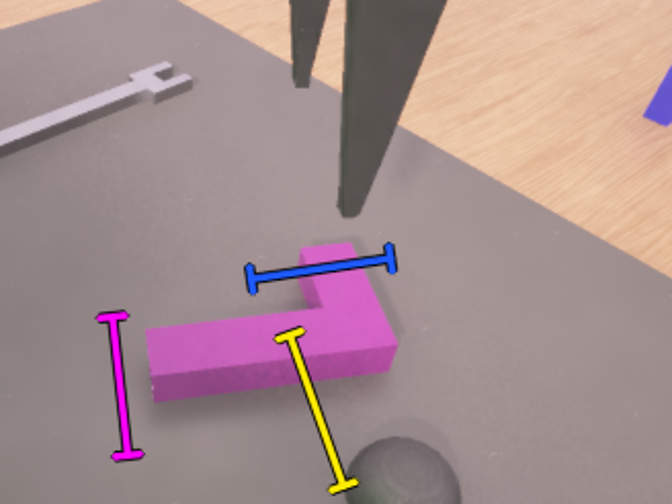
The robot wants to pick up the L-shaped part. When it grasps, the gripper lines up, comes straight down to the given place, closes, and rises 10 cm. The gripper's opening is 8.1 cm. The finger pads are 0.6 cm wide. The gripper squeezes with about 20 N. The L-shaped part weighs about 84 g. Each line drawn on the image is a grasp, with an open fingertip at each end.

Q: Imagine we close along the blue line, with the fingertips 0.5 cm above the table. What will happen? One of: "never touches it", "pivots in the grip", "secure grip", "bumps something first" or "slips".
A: secure grip
